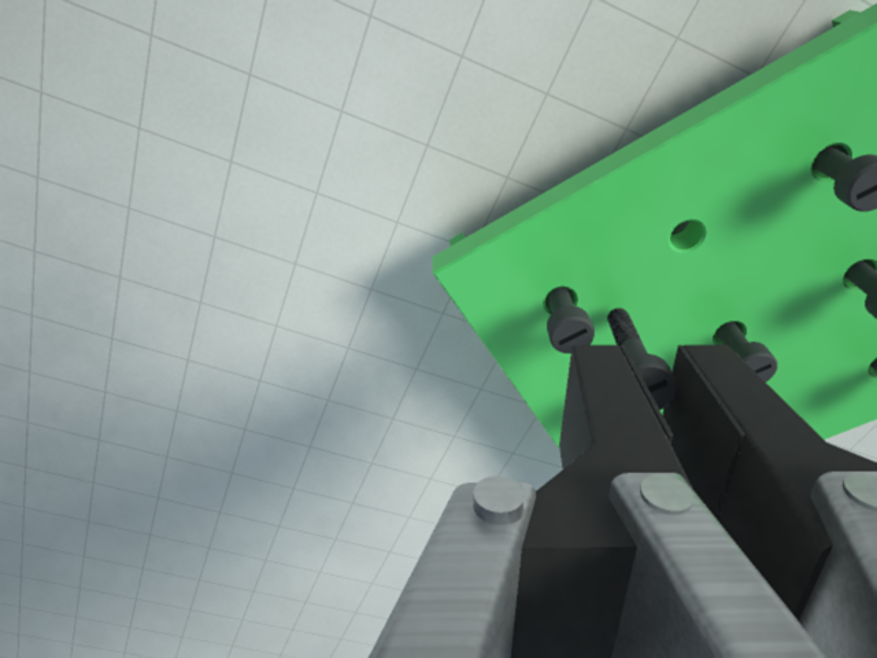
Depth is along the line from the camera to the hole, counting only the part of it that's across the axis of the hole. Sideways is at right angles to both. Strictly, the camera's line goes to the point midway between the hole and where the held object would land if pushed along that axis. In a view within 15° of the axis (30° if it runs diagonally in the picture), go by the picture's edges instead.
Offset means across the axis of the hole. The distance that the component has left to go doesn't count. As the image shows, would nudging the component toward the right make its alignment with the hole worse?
No
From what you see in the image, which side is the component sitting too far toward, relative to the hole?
The left
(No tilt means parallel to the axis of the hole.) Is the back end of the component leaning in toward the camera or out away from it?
toward
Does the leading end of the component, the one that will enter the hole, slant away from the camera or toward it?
away
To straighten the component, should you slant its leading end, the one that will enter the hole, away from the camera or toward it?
toward
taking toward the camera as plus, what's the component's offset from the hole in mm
-6.0 mm
